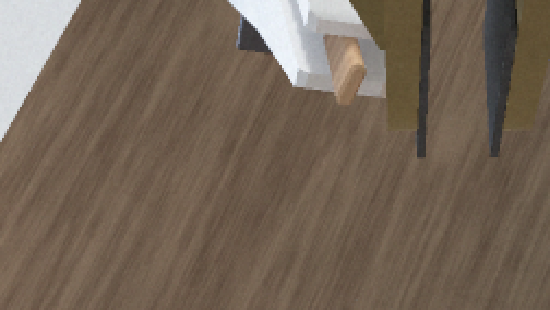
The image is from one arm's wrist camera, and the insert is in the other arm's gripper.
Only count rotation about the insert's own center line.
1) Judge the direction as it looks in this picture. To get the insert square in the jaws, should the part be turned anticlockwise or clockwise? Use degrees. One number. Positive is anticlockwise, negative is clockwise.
13.9
